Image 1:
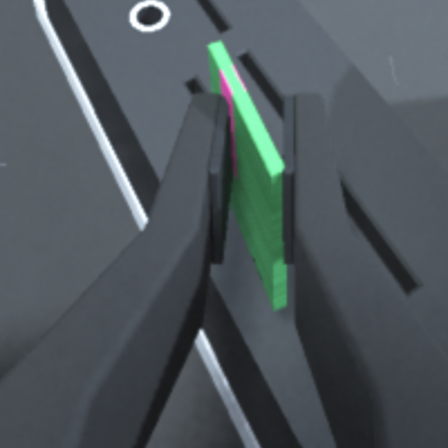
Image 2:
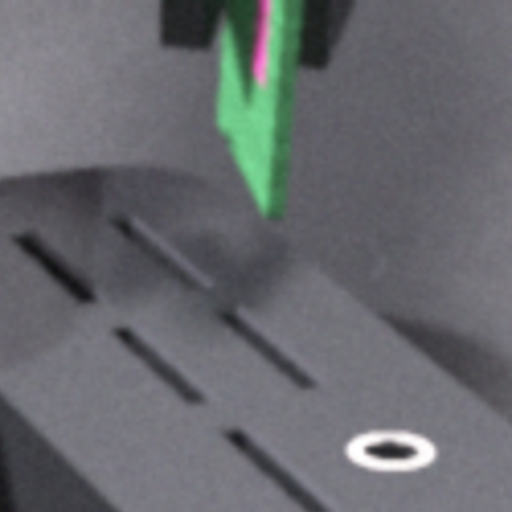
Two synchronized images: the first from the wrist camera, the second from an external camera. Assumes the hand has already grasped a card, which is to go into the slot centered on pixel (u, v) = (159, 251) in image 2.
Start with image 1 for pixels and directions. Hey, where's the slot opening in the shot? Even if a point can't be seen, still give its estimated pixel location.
[309, 266]
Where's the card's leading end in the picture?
[250, 236]
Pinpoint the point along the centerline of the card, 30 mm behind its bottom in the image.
[243, 110]
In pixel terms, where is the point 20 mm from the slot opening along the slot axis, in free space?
[320, 207]
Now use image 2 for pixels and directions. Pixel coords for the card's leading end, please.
[250, 171]
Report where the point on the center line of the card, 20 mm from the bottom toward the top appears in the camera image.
[263, 4]
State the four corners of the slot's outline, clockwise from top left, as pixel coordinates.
[110, 218], [129, 216], [209, 285], [190, 287]
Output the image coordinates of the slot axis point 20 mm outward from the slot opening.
[161, 80]
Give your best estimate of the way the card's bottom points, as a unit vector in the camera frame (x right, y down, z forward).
[-0.07, 0.78, 0.63]
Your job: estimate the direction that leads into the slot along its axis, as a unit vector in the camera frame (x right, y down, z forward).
[-0.02, 0.85, 0.53]
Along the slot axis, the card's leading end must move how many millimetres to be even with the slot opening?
10 mm
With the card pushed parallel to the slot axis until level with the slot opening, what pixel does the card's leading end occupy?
[248, 258]
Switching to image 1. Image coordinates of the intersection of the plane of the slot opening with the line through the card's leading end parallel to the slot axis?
[248, 265]
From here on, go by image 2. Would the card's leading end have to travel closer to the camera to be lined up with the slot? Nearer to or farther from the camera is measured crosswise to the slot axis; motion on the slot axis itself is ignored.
no
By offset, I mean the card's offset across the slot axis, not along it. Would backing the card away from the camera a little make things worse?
No
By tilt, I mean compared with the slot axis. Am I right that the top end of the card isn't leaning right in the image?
No
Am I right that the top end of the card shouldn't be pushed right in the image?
Yes
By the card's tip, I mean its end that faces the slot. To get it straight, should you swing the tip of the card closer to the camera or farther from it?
closer
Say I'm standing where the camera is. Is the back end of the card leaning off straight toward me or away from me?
Toward
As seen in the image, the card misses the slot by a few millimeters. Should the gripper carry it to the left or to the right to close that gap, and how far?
To the left, 10 mm
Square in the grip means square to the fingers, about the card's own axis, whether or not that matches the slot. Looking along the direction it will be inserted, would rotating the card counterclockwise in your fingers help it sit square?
No
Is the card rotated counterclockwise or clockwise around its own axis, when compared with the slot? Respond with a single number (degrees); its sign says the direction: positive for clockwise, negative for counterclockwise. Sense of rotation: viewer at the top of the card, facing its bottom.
9.6
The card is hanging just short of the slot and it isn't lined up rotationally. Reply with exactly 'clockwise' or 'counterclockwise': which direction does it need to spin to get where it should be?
counterclockwise
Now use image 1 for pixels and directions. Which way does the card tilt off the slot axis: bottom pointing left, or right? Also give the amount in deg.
right, 4.8 degrees
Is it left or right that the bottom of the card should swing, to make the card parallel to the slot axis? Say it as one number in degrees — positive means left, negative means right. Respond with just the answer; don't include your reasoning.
4.8
